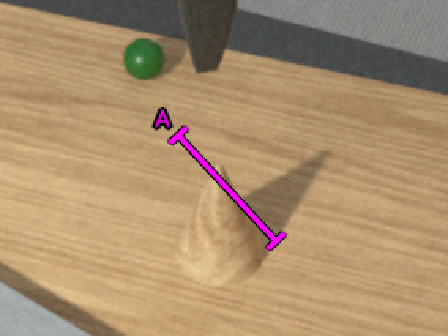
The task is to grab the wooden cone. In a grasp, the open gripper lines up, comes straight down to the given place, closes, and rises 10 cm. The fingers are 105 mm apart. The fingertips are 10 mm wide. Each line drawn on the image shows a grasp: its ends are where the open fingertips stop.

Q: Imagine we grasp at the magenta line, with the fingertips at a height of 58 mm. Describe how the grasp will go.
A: It's held firmly, and lifts cleanly.
